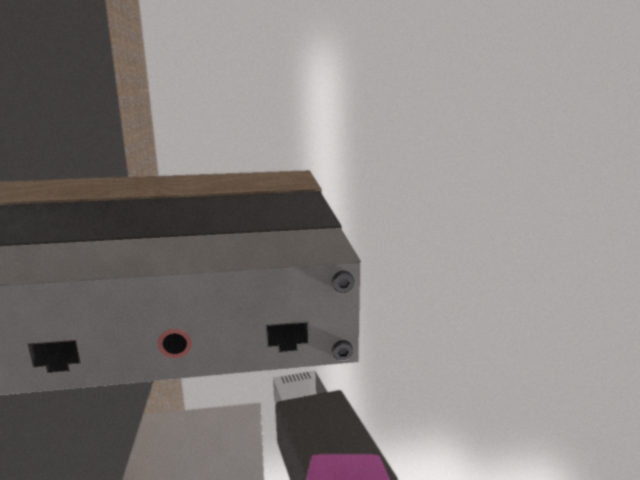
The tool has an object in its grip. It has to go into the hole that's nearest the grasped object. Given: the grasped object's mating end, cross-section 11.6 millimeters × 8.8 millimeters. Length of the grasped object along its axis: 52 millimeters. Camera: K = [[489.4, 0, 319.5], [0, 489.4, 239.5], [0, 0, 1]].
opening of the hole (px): (287, 334)
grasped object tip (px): (294, 384)
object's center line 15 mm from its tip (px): (309, 416)
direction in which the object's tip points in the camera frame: [-0.29, -0.23, 0.93]
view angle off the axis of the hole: 30 degrees
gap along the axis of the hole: 17.3 mm
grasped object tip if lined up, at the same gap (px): (293, 367)
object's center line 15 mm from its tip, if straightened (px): (300, 422)
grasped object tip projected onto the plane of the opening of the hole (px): (288, 349)
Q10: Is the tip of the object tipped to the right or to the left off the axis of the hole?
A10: left
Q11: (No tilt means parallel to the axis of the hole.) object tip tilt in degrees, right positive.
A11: -9
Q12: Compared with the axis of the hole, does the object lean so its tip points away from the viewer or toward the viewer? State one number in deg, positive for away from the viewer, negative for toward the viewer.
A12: 4
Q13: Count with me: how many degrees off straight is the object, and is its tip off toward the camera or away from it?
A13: 4 degrees, away from the camera.
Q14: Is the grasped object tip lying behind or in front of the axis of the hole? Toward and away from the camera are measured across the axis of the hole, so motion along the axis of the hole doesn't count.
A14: behind
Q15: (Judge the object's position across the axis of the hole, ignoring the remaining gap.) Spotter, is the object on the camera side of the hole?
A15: No
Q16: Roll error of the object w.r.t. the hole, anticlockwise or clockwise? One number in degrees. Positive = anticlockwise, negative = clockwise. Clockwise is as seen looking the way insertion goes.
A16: 0
